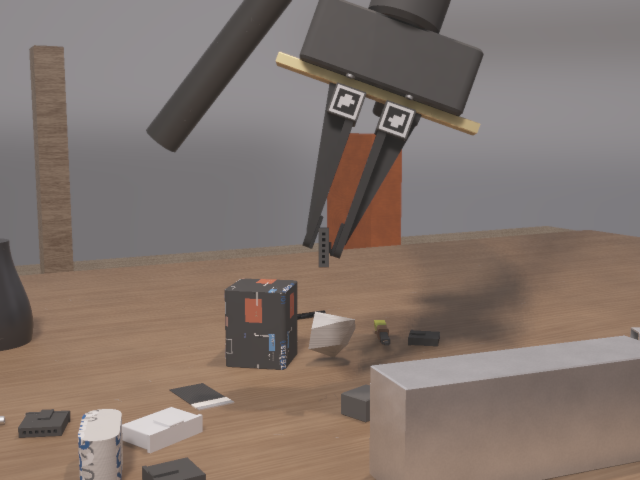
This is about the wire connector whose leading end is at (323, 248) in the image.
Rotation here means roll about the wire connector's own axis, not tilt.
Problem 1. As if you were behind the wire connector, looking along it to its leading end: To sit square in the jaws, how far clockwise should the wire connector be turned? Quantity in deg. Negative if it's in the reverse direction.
-20
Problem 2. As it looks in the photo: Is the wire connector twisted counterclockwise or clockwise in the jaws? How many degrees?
counterclockwise, 20°
